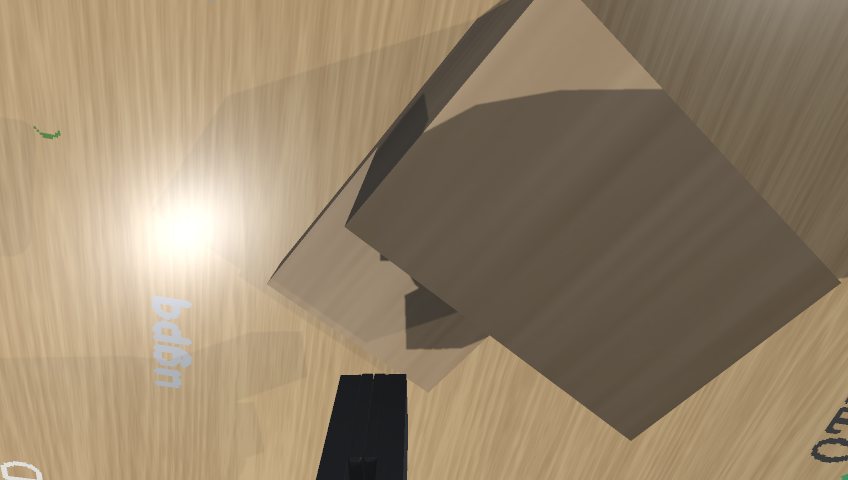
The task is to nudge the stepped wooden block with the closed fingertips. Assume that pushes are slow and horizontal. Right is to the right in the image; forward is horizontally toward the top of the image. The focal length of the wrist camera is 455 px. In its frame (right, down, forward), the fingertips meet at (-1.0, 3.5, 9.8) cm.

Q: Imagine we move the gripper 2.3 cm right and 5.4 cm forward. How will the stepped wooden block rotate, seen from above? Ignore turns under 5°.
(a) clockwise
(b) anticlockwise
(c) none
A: a

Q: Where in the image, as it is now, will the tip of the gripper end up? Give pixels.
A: (499, 151)

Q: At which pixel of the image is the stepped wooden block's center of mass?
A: (501, 209)

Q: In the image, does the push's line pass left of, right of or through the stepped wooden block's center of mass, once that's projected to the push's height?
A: Left of it

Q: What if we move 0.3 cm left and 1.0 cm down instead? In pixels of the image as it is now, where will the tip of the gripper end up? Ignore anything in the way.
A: (368, 371)
